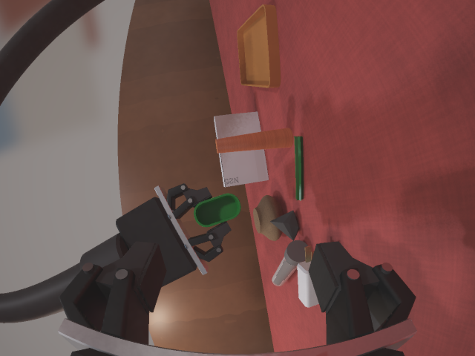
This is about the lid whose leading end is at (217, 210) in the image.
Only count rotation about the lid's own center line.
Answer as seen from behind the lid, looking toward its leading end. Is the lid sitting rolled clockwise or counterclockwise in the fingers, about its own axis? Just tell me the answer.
counterclockwise
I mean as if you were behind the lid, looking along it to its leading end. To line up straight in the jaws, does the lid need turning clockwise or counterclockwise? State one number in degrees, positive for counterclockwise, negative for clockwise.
-11
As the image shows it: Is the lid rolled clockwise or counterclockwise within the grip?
clockwise
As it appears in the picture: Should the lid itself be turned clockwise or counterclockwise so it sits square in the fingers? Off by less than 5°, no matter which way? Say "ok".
counterclockwise
